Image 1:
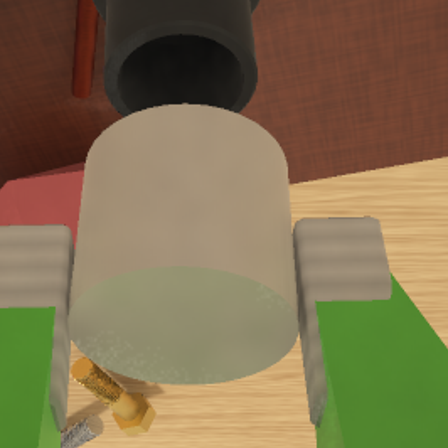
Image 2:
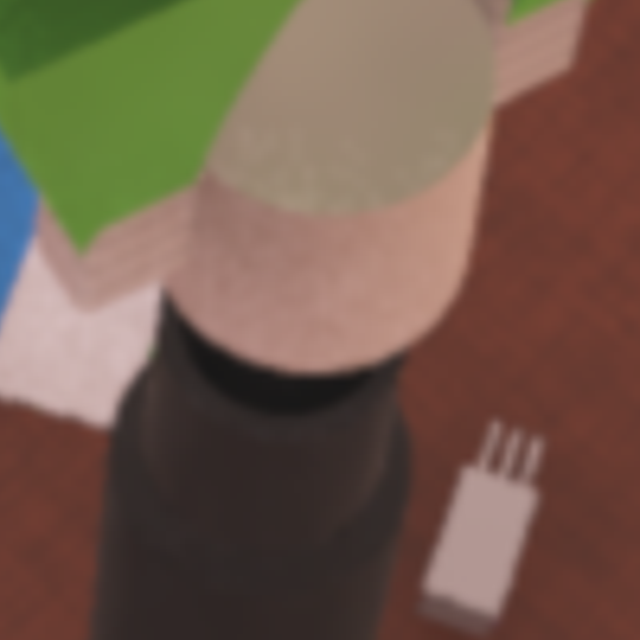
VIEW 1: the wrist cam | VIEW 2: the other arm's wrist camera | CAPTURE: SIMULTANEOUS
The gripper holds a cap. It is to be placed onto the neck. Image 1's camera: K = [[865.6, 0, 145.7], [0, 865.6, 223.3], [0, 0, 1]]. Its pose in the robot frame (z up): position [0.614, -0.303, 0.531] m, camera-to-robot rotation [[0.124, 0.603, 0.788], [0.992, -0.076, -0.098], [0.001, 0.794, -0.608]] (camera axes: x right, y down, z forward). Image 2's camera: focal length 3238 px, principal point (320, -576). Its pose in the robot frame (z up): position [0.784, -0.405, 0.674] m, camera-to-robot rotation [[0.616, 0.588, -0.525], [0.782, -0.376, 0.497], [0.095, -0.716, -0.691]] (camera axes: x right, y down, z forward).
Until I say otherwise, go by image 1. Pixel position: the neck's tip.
(180, 83)

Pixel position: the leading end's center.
(185, 174)

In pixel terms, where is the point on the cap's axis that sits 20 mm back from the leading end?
(182, 319)

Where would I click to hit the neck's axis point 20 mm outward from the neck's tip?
(184, 205)

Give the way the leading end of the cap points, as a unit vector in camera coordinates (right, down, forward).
[0.04, -0.79, 0.61]

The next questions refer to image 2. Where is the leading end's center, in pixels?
(309, 226)

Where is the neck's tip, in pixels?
(283, 320)

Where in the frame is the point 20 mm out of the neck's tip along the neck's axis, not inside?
(307, 178)

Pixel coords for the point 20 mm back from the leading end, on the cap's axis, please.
(325, 76)

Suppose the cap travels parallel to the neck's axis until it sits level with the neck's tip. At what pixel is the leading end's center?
(292, 328)

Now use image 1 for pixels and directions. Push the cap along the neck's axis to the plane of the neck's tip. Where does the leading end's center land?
(182, 88)

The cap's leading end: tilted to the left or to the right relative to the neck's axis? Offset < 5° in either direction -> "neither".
neither

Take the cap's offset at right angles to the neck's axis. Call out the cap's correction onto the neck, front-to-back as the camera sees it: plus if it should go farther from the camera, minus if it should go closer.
-0.9 mm

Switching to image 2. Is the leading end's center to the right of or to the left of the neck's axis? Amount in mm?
right, 0.8 mm

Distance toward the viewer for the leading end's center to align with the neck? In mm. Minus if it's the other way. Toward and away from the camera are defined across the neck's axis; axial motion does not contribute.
-0.5

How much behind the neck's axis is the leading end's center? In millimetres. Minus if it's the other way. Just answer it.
-0.5
